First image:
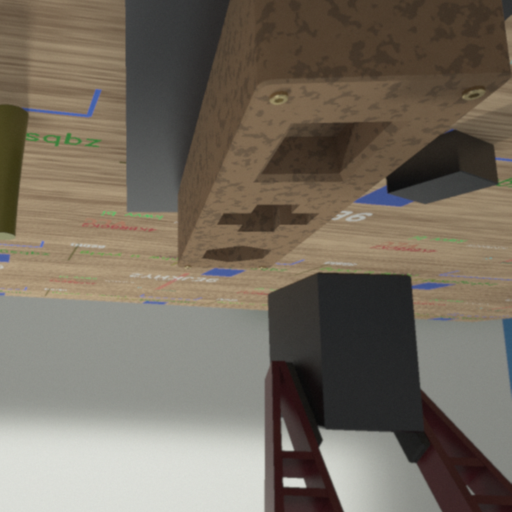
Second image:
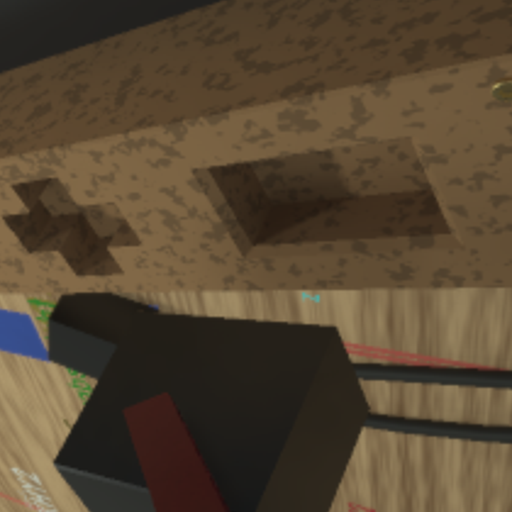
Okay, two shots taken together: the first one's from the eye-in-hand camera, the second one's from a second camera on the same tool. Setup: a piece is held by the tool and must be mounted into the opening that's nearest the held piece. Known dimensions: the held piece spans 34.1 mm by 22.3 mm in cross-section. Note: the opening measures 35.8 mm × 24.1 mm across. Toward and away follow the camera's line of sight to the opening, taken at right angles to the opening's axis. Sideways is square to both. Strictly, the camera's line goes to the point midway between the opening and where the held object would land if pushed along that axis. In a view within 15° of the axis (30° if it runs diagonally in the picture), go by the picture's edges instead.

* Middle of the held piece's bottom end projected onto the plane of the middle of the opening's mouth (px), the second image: (315, 210)
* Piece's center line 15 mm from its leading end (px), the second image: (216, 420)
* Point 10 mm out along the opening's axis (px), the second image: (300, 242)
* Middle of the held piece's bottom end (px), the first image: (330, 284)
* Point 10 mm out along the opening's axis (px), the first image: (322, 189)
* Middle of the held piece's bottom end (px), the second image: (247, 354)
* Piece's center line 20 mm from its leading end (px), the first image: (334, 358)
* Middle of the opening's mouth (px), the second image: (317, 206)
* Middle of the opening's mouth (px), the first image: (320, 156)
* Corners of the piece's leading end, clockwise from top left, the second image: (141, 311), (334, 326), (366, 403), (180, 377)
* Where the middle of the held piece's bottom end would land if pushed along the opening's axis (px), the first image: (323, 157)
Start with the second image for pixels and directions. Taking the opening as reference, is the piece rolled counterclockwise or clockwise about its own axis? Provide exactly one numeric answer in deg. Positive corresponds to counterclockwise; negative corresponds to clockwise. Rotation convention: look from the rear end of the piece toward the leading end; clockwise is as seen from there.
-5
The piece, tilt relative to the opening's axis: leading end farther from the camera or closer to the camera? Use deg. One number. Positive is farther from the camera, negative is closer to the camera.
0
